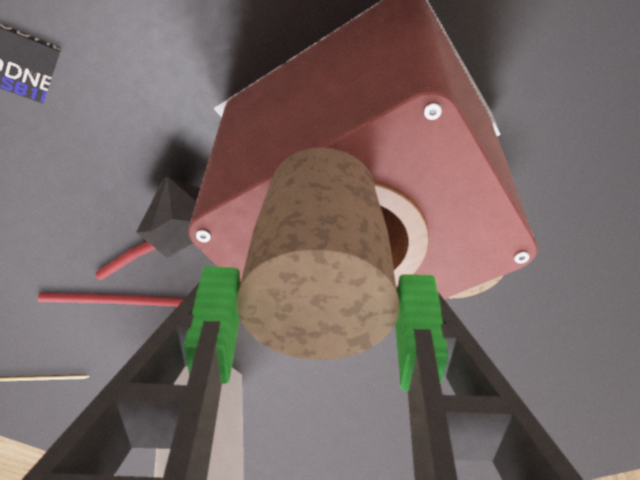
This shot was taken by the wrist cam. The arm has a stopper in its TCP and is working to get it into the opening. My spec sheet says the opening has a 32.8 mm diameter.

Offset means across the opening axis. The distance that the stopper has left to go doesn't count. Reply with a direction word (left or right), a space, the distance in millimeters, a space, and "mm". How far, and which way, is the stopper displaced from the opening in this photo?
left 8.0 mm

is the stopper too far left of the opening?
yes

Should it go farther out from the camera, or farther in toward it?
Farther out from the camera, 18.9 mm.

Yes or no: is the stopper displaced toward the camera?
Yes

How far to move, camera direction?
18.9 mm away from the camera.
